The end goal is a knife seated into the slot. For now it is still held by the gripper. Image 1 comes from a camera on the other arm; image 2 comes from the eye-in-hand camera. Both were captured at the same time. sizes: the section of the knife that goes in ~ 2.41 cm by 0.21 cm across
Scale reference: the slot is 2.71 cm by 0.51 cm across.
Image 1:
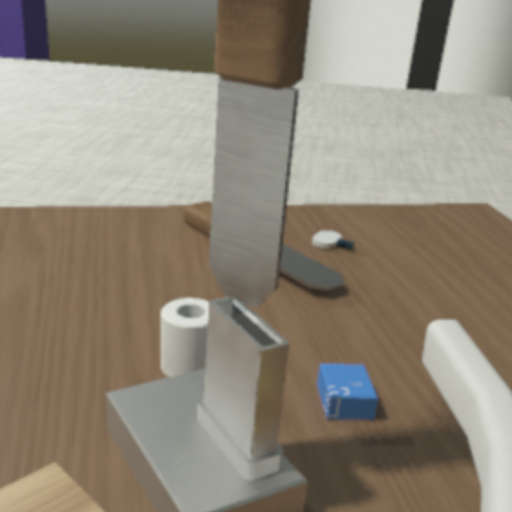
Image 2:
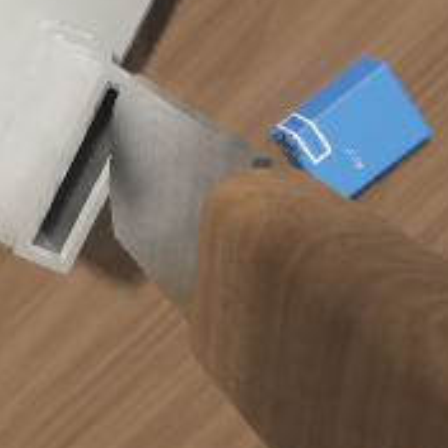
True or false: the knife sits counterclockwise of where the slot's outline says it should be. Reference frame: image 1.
True.
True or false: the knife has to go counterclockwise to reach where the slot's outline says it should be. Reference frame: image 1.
False.
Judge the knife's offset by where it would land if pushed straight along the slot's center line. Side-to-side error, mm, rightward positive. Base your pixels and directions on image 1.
-2 mm
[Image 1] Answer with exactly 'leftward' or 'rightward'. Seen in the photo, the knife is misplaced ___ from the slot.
leftward
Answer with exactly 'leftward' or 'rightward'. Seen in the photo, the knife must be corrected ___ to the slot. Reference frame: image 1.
rightward
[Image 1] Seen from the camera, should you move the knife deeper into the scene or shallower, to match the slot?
Shallower
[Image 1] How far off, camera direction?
6 mm too far from the camera.
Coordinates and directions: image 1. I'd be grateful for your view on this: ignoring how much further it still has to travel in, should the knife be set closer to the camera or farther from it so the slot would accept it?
closer
